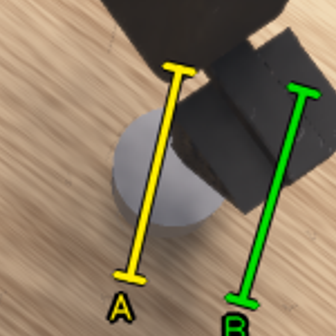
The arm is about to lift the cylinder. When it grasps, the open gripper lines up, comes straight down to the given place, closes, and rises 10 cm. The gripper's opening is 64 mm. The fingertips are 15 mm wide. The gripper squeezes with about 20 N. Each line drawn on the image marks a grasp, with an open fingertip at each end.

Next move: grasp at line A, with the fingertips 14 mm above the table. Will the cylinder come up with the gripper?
Yes
